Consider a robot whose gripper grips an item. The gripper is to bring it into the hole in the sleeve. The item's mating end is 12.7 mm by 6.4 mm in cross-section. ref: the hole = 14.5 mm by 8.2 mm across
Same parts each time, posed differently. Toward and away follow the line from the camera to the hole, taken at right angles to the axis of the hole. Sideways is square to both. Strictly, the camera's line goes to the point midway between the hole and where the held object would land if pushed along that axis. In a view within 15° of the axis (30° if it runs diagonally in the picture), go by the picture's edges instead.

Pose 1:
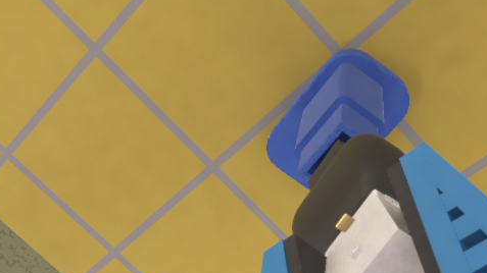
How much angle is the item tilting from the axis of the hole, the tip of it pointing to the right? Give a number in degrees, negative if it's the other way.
-7.5
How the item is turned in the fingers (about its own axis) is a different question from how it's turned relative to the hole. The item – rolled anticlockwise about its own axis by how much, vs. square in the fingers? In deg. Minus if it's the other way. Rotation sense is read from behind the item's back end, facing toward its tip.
15.7
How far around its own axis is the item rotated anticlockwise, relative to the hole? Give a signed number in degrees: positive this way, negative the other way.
3.1

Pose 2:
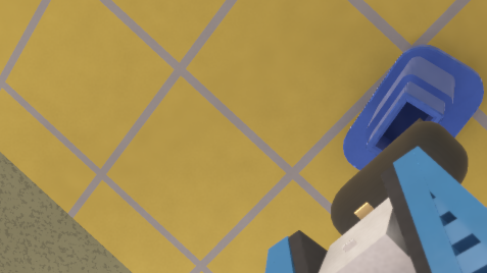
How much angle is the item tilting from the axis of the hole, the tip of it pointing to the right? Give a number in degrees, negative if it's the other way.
0.0
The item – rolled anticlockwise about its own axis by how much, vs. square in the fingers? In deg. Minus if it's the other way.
6.5
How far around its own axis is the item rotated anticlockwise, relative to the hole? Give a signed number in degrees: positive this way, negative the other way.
-12.8

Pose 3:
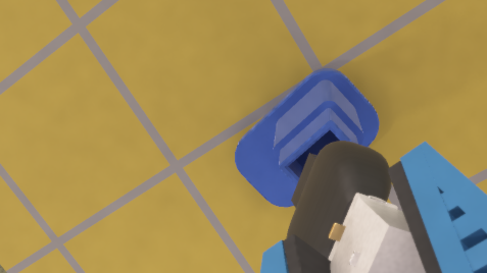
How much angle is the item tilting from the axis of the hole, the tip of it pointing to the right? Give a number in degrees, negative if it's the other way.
-8.8
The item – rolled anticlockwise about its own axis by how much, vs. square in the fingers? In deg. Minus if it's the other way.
29.0
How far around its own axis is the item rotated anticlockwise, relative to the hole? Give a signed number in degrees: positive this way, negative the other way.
26.9

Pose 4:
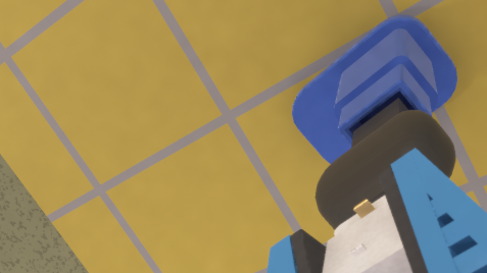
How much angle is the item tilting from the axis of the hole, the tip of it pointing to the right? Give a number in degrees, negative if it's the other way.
0.0
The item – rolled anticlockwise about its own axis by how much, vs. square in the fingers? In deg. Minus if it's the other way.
0.0
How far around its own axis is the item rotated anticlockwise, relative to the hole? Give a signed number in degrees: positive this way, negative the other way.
0.0

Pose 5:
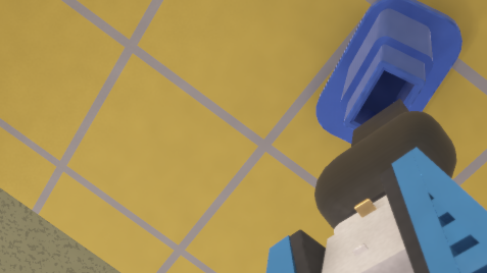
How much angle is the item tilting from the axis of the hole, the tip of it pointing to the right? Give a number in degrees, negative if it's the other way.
-1.1
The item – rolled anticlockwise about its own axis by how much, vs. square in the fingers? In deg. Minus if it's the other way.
-2.6
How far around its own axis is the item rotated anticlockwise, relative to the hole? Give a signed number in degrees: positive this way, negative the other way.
-25.5

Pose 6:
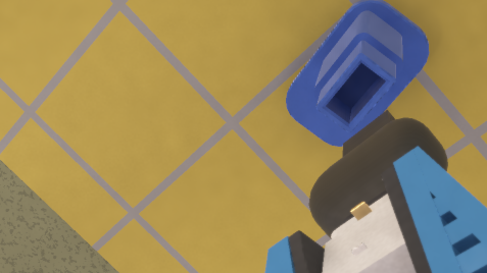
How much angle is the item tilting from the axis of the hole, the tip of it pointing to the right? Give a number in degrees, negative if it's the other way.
-1.8
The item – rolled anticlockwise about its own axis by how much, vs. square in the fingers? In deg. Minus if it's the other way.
0.0
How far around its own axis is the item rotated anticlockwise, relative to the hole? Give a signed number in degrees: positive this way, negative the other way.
-12.6

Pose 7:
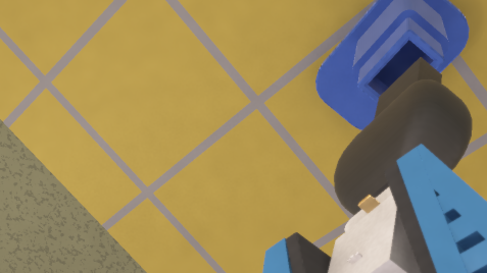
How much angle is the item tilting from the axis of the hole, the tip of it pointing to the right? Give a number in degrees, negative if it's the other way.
3.1
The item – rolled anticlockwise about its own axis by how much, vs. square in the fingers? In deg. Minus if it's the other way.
9.6
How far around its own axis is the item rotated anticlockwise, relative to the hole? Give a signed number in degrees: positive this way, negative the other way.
-0.3

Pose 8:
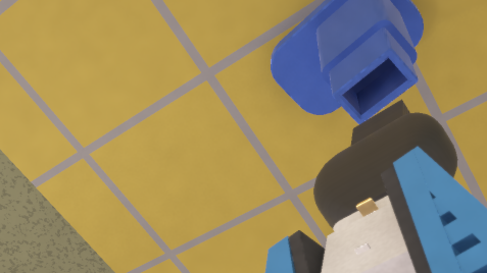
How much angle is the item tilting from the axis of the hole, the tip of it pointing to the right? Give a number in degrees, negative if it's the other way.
5.0
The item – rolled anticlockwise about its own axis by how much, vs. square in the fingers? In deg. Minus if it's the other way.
-6.6
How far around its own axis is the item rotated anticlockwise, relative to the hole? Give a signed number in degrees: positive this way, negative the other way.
-6.6
